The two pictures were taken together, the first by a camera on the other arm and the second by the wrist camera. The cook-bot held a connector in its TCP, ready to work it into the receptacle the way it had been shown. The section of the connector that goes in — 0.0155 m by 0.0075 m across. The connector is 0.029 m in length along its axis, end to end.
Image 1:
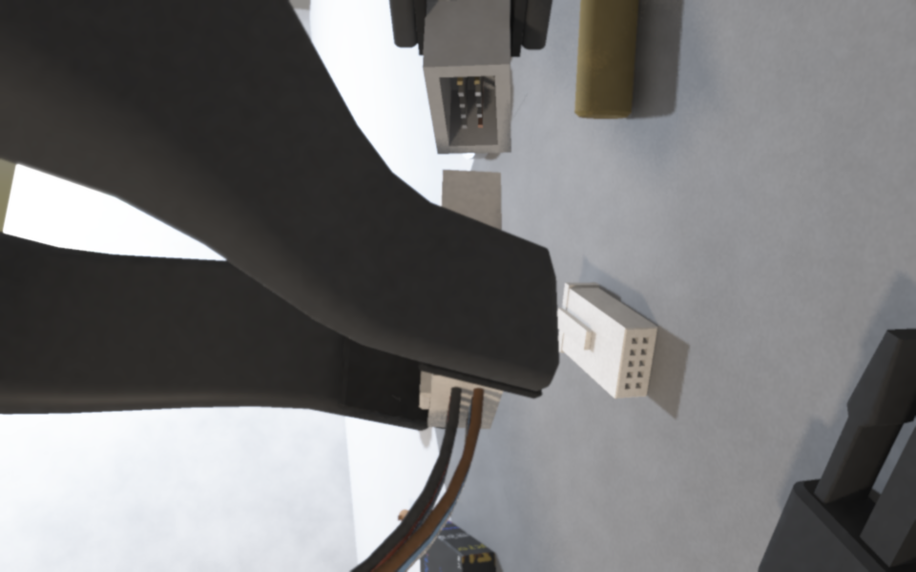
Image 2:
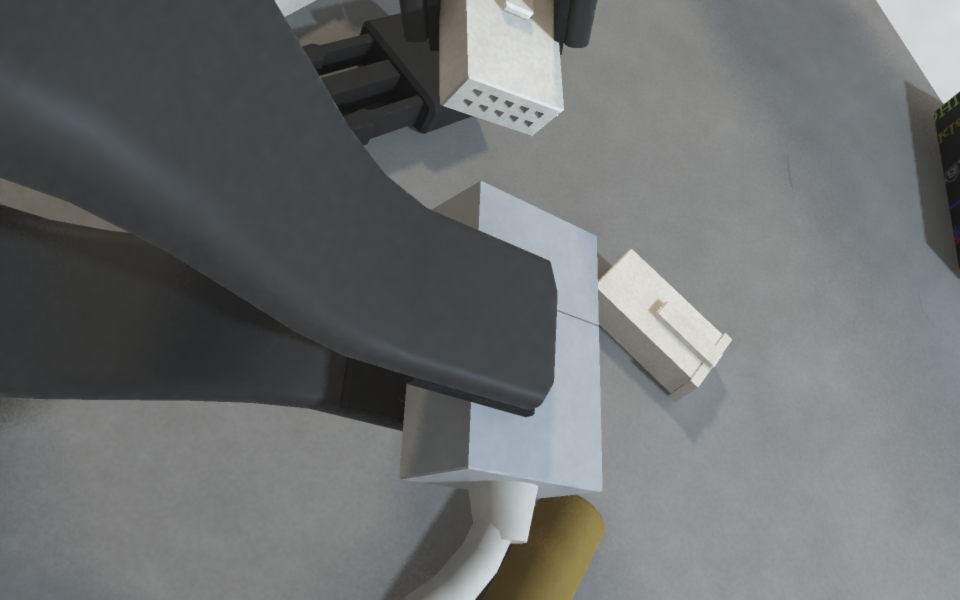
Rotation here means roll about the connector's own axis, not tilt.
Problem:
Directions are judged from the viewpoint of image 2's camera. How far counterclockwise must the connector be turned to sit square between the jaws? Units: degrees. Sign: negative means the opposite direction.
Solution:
+32
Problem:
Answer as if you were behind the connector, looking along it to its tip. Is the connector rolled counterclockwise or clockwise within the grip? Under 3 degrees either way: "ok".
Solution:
counterclockwise
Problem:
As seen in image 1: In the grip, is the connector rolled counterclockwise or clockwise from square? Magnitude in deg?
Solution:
32 degrees counterclockwise
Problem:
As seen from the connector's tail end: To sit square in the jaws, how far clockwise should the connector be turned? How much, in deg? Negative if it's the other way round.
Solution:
+32
